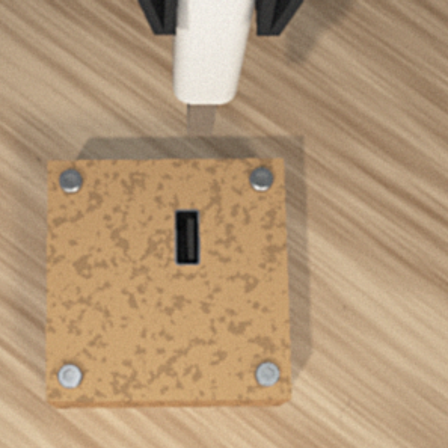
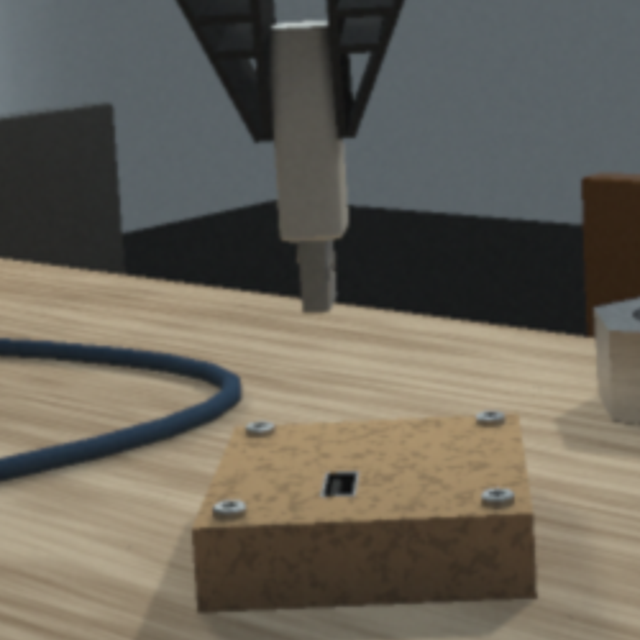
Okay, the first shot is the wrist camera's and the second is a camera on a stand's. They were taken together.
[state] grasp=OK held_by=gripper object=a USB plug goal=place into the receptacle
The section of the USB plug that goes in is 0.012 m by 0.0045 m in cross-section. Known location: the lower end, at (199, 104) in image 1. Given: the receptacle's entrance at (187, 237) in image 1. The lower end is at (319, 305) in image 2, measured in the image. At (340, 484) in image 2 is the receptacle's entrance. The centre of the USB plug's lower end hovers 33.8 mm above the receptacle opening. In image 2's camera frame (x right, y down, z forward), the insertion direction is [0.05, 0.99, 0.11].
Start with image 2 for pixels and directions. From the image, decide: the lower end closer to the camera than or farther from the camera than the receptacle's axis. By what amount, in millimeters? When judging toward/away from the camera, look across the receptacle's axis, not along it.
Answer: closer, 11.2 mm
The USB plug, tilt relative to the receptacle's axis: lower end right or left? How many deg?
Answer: right, 0.1°
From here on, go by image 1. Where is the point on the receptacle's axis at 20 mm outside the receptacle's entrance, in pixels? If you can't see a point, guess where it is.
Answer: (192, 199)
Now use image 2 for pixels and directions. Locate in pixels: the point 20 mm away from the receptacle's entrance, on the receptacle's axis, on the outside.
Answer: (333, 370)
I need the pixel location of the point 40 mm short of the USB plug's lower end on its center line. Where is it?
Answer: (304, 60)
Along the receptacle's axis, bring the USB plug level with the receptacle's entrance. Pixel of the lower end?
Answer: (331, 506)
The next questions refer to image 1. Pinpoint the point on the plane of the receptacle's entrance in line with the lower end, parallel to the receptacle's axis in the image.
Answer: (189, 190)
